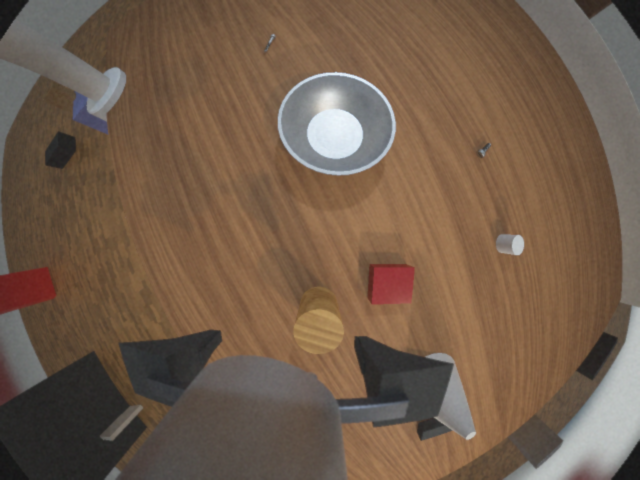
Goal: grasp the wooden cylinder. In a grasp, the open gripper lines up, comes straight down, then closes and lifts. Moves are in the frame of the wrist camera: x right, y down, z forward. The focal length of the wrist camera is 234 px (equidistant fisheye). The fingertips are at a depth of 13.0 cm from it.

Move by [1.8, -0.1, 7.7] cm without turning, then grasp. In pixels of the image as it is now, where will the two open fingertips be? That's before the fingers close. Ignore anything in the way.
[272, 304] and [361, 304]

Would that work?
Yes.
